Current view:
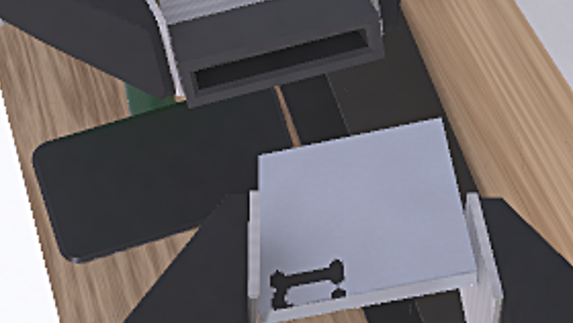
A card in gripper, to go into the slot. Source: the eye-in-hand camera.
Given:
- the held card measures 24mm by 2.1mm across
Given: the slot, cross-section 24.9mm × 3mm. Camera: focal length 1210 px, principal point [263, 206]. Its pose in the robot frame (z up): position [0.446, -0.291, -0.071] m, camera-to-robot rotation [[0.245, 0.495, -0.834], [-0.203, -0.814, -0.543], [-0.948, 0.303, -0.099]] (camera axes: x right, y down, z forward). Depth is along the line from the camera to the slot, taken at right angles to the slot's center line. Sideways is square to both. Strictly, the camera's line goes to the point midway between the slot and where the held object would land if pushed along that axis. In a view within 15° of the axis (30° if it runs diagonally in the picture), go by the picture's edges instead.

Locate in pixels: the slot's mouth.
[283, 60]
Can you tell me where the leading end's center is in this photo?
[350, 142]
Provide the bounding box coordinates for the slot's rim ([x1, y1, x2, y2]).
[194, 29, 369, 92]
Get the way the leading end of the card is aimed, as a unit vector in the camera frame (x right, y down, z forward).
[0.00, -0.57, 0.82]
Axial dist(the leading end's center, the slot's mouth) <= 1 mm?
No
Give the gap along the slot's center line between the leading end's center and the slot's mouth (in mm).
19.0
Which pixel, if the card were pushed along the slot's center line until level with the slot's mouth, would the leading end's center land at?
[318, 80]
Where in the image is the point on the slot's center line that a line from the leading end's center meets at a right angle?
[312, 122]
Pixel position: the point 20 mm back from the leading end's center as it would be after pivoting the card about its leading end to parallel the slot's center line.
[392, 223]
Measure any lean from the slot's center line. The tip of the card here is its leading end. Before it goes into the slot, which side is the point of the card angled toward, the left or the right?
It's angled toward the right.
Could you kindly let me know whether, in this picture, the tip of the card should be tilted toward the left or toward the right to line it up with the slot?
The tip should be tilted toward the left.
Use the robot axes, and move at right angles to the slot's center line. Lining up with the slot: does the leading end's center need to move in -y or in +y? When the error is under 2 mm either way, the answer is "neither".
+y
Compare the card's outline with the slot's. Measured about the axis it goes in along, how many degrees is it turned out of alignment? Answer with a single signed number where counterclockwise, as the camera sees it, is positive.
+3 degrees
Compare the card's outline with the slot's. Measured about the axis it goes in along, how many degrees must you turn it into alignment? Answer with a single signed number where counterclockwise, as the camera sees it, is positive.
-3 degrees
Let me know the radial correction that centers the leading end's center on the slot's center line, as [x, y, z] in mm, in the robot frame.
[-0.3, 4.5, 4.4]
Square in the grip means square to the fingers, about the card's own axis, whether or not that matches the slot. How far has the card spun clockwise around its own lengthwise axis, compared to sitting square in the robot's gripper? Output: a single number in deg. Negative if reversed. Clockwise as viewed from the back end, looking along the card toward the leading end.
-15
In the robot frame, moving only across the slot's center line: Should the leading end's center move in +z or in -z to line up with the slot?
+z
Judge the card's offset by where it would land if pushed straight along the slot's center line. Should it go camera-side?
Yes.
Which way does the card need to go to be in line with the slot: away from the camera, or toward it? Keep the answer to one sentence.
It needs to go toward the camera.
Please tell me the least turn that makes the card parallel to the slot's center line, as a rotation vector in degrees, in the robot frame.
[0, 11, 1]
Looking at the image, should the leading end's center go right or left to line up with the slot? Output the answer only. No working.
Left
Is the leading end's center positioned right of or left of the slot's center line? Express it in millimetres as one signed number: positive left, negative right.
-3.3
